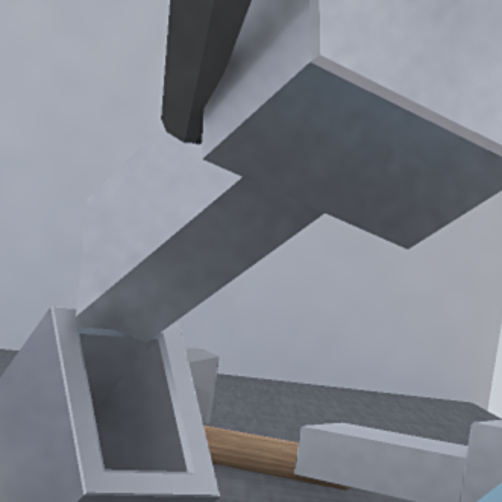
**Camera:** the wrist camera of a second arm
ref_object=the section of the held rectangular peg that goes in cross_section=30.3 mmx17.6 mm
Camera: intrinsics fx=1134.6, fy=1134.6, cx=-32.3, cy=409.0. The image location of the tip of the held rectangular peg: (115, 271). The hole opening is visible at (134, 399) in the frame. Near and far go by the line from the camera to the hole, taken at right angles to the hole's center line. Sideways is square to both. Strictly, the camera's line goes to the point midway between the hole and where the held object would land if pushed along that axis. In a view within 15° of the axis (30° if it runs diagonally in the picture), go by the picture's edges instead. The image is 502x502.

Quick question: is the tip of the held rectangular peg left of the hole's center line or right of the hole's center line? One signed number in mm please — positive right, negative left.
-20.7
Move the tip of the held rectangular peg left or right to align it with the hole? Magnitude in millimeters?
20.7 mm right
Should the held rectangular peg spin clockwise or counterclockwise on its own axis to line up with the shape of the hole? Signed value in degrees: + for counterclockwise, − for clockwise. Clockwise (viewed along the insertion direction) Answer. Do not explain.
+13
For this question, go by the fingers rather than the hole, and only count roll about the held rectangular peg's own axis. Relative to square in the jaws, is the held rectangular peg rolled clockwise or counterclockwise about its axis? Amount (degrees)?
23° clockwise
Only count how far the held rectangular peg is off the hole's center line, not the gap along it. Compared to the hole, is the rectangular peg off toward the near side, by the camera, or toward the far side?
Toward the far side, 22.2 mm.
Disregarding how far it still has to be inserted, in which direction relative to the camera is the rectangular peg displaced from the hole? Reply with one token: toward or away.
away
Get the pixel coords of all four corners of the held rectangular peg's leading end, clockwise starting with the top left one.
(87, 203), (150, 229), (143, 340), (77, 315)
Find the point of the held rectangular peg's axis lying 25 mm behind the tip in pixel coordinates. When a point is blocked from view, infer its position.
(181, 213)
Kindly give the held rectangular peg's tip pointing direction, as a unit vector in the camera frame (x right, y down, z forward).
[-0.43, 0.35, 0.83]
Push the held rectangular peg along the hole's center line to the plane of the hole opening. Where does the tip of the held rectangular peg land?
(110, 276)
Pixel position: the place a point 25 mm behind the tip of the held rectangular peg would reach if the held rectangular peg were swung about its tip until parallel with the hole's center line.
(168, 201)
